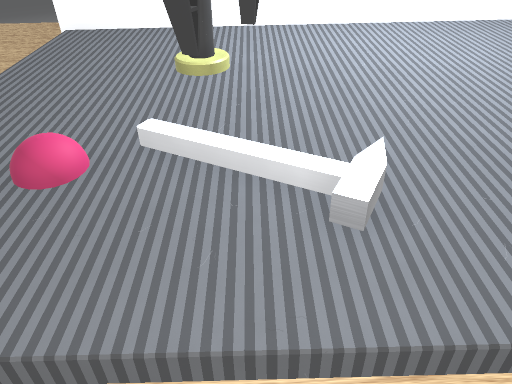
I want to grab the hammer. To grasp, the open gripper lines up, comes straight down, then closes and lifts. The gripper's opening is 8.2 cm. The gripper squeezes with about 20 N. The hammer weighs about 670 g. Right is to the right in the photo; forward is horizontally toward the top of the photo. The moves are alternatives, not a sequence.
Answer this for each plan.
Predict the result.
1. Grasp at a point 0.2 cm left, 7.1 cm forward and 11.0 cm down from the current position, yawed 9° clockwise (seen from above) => The fingers miss it, and close on air.
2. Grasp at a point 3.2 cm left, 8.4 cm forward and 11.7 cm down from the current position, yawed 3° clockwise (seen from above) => The fingers miss it, and close on air.
